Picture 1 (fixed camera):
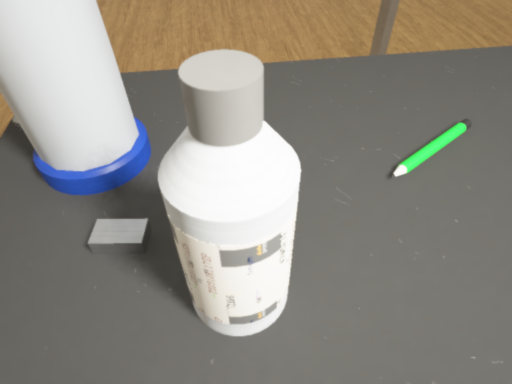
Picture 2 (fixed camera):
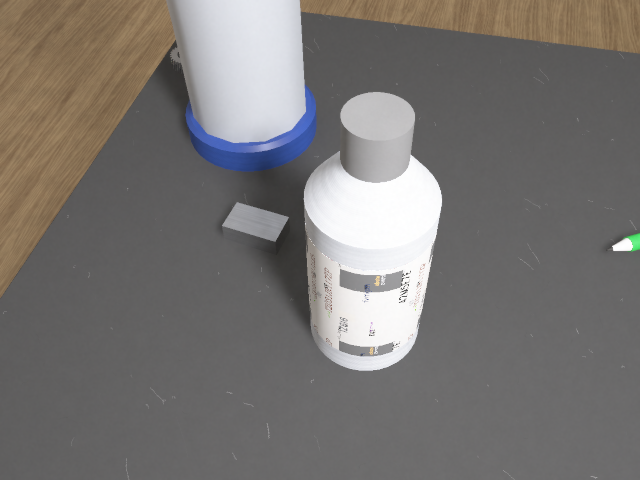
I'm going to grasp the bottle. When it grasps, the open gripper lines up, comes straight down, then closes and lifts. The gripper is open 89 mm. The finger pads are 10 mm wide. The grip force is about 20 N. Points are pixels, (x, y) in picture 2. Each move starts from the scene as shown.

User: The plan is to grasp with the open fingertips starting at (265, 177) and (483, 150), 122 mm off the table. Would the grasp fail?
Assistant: No

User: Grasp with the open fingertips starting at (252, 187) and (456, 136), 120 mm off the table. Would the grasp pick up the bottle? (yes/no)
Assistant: yes

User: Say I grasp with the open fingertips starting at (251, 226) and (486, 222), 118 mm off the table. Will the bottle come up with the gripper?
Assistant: No.
